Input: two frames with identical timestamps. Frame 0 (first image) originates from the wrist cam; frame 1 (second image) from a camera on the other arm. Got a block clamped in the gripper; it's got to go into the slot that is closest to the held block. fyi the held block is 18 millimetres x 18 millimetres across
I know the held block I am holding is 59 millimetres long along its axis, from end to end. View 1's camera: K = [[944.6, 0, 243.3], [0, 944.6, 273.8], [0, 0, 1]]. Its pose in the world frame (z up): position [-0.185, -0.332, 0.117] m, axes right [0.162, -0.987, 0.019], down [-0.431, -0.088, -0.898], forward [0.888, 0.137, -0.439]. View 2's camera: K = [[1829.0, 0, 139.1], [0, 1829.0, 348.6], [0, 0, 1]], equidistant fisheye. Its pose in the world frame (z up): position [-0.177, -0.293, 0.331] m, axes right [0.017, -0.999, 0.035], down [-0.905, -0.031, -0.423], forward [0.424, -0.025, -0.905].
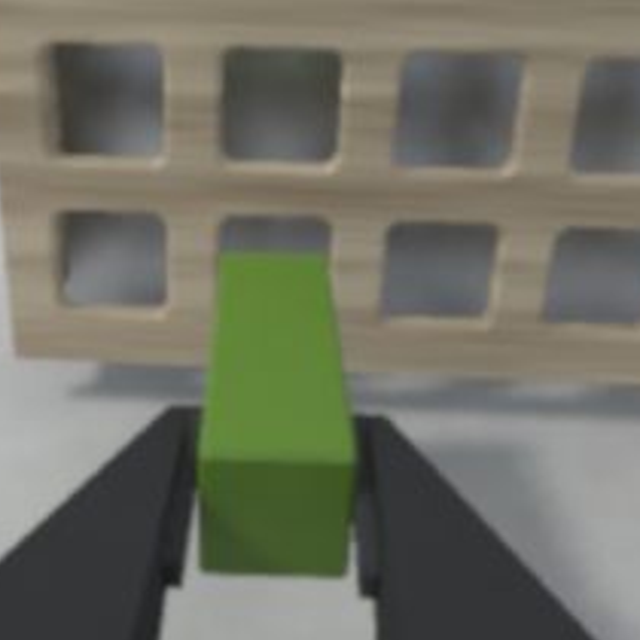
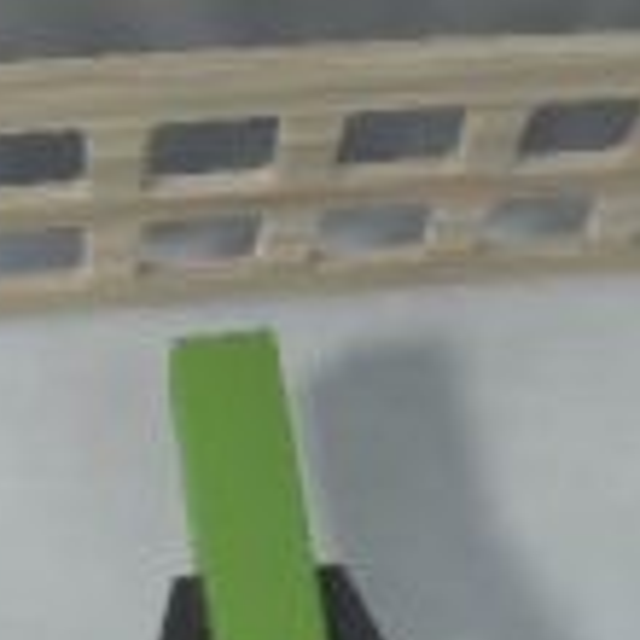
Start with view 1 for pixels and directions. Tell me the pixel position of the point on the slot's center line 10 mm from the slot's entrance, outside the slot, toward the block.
(273, 293)
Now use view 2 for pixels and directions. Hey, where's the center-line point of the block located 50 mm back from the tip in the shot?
(261, 624)
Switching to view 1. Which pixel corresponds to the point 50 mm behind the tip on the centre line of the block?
(275, 473)
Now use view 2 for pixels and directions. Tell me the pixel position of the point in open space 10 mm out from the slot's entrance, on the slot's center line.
(208, 297)
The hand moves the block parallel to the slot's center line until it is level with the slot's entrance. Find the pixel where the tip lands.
(203, 233)
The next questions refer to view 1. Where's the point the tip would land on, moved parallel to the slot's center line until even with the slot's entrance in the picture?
(275, 242)
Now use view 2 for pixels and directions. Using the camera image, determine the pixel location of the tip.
(219, 354)
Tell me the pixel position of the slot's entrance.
(201, 249)
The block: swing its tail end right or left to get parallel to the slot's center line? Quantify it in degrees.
left, 2°
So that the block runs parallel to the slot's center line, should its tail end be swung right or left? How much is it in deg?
left, 2°
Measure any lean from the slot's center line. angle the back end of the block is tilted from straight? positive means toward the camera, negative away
+2°
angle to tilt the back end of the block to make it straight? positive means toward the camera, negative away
-2°
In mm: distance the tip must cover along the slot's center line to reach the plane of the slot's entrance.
24 mm
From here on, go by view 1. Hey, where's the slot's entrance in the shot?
(274, 270)
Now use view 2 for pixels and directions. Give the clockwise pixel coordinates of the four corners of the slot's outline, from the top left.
(144, 224), (267, 215), (255, 272), (139, 281)
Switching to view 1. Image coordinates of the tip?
(272, 299)
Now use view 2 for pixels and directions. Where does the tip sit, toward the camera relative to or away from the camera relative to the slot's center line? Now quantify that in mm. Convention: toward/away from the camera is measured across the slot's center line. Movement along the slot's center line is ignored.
toward, 6 mm
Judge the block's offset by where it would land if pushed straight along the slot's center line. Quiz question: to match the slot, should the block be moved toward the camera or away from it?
Away from it
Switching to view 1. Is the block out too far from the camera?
No
